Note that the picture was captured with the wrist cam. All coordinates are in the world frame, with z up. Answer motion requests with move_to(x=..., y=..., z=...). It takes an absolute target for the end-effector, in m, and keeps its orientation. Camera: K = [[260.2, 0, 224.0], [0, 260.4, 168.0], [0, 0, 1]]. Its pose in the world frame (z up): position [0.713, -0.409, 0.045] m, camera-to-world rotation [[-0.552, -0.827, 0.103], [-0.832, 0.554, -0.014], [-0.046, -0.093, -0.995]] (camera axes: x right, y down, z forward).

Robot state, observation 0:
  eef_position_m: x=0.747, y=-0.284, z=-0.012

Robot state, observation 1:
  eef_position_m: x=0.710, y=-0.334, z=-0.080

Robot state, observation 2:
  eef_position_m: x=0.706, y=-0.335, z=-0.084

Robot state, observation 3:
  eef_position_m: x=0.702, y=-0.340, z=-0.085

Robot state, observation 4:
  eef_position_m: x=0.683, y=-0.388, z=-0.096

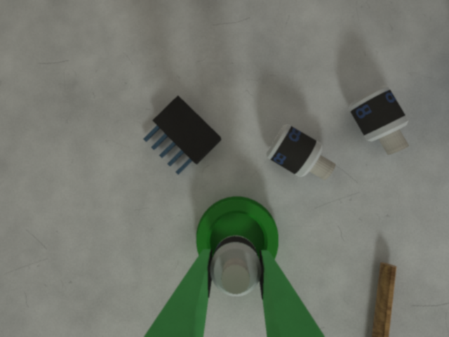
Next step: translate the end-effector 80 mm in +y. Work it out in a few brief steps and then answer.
Now at x=0.683, y=-0.388, z=-0.096
Move by x=0.000, y=0.080, z=0.000
x: 0.683 + 0.000 = 0.683
y: -0.388 + 0.080 = -0.308
z: -0.096 + 0.000 = -0.096
Answer: move_to(x=0.683, y=-0.308, z=-0.096)
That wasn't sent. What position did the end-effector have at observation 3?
x=0.702, y=-0.340, z=-0.085
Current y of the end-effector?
-0.388
